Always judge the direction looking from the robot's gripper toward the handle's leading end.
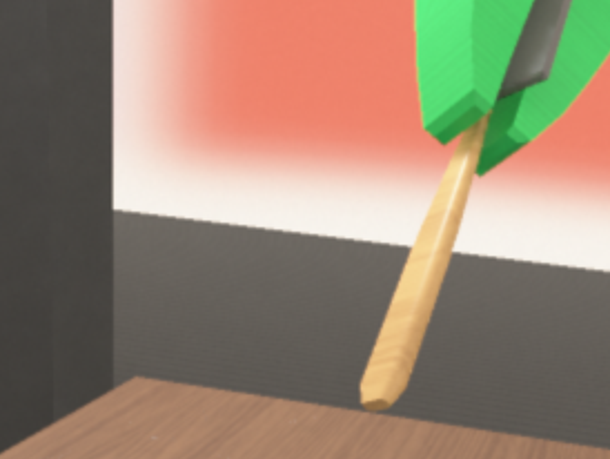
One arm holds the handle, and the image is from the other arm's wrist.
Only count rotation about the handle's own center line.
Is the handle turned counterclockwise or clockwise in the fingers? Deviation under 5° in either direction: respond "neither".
Counterclockwise

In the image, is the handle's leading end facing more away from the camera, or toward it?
Toward

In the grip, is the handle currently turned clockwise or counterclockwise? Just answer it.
Counterclockwise
